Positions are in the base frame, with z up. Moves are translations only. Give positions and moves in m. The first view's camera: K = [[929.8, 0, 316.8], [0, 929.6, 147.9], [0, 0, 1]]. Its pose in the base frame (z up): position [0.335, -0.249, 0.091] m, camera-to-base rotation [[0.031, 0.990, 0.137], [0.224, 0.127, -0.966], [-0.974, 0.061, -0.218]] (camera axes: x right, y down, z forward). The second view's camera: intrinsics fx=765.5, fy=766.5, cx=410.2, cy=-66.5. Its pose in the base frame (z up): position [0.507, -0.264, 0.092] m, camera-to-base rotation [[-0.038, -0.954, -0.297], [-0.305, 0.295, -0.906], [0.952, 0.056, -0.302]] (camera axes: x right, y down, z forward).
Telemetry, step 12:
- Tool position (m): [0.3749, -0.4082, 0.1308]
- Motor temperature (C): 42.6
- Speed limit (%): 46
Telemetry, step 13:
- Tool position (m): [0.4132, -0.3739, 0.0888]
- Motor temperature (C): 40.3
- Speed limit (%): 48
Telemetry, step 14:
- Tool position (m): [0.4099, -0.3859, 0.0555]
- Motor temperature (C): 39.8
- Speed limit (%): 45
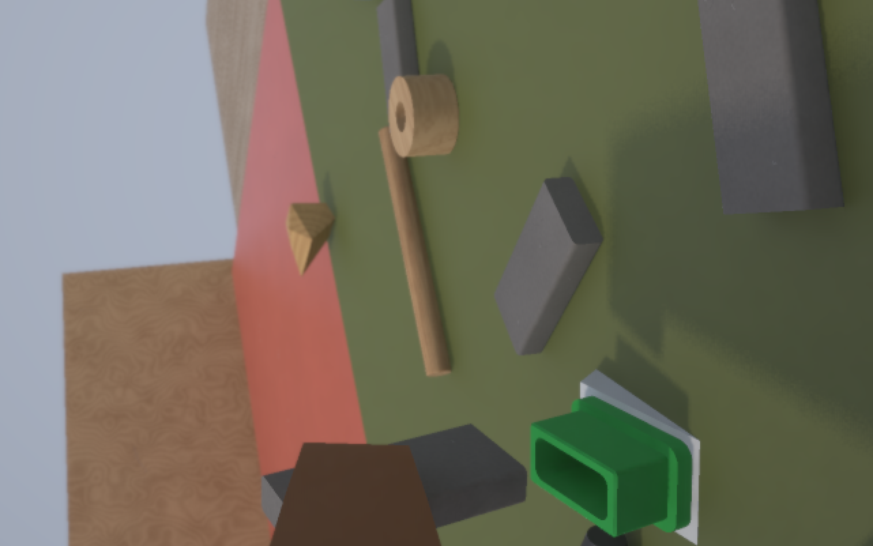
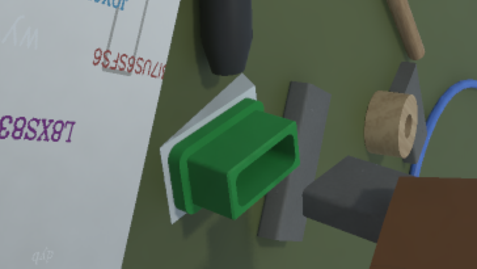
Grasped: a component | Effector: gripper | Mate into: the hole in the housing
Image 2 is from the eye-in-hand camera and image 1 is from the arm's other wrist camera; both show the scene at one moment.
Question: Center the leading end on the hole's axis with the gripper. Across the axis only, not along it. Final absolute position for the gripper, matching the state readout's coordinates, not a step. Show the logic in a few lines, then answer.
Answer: Now at [0.4099, -0.3859, 0.0555]
Move by [0.0034, 0.0051, -0.0011]
x: 0.4099 + 0.0034 = 0.4133
y: -0.3859 + 0.0051 = -0.3808
z: 0.0555 - 0.0011 = 0.0544
Answer: [0.4133, -0.3808, 0.0544]
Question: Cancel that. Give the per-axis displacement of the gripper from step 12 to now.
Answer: [0.0350, 0.0223, -0.0753]
